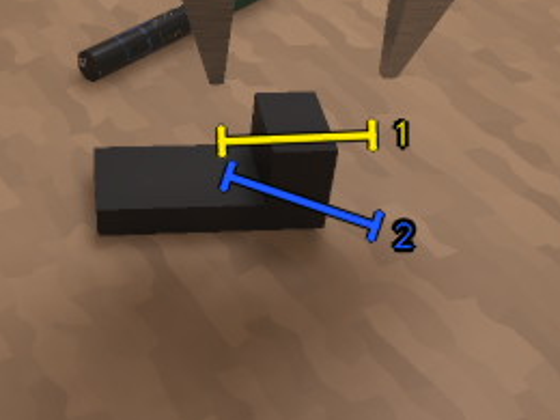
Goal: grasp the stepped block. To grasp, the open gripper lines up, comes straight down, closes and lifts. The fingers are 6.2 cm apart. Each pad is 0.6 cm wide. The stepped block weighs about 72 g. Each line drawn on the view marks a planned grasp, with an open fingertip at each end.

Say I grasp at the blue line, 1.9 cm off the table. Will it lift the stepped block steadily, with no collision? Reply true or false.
false
